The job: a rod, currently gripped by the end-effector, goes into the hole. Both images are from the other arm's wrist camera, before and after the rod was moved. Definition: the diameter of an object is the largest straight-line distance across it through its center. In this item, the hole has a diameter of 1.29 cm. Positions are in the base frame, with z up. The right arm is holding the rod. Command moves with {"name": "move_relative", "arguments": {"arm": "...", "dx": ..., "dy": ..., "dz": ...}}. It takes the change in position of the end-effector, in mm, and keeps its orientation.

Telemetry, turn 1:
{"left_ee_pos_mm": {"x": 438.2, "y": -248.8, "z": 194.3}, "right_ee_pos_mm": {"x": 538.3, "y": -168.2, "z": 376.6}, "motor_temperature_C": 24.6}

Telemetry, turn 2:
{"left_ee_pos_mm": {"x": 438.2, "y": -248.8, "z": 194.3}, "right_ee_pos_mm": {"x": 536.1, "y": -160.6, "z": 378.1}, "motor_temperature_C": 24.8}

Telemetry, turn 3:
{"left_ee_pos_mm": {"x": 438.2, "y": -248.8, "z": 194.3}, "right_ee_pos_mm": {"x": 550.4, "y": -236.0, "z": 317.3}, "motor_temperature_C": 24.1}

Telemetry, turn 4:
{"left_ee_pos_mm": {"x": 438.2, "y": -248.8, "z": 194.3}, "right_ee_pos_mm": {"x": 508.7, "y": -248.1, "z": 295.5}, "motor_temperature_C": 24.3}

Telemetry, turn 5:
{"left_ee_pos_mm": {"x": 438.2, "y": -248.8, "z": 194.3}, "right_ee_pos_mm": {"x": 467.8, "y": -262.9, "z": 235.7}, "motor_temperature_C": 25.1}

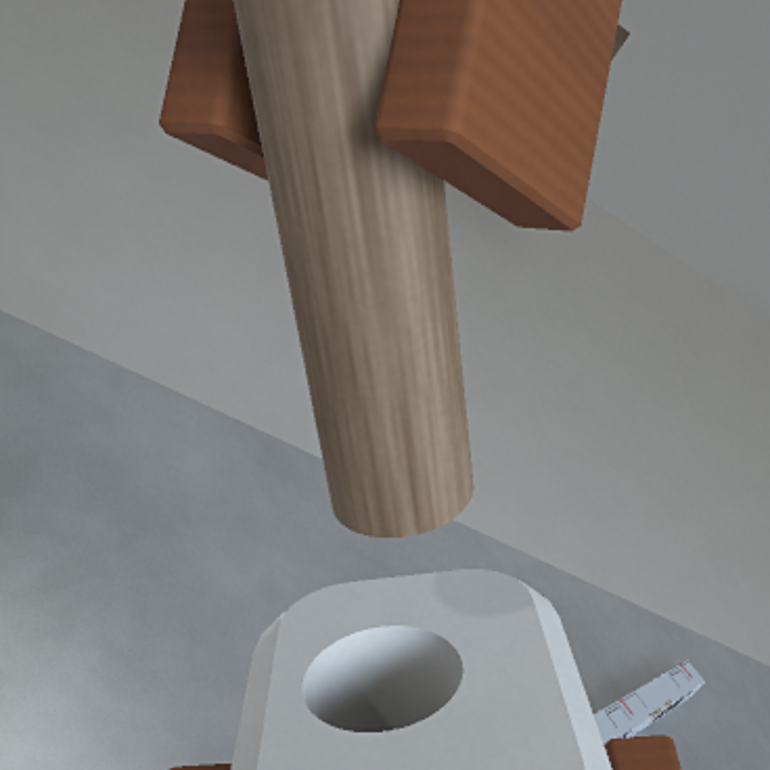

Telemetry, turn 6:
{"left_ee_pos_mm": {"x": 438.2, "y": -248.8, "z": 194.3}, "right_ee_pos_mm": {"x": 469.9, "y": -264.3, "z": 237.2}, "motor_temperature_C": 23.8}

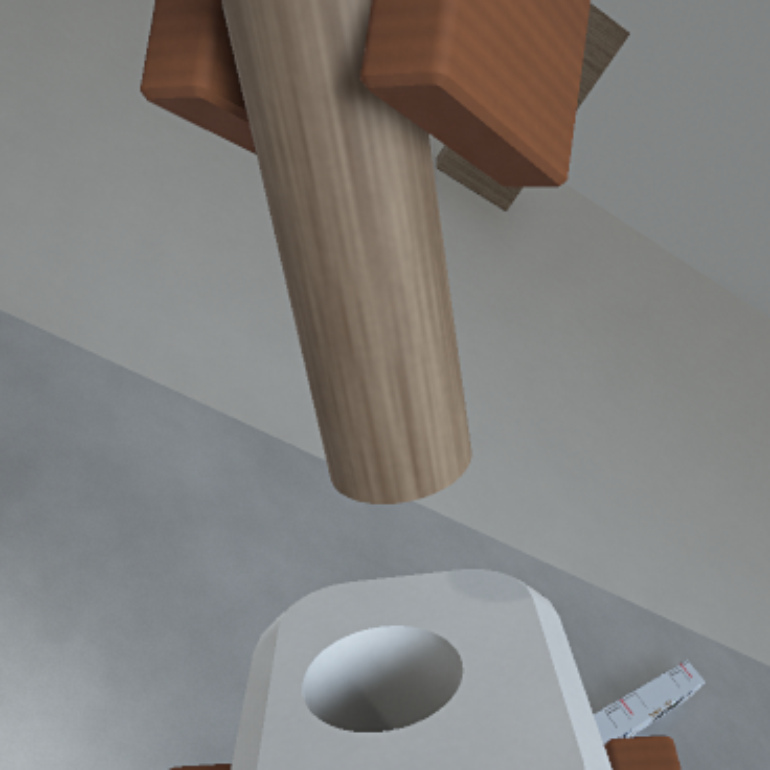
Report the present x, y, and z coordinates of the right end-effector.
{"x": 469.9, "y": -264.3, "z": 237.2}

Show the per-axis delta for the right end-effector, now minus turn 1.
{"x": -68.4, "y": -96.1, "z": -139.4}

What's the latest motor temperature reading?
23.8 C
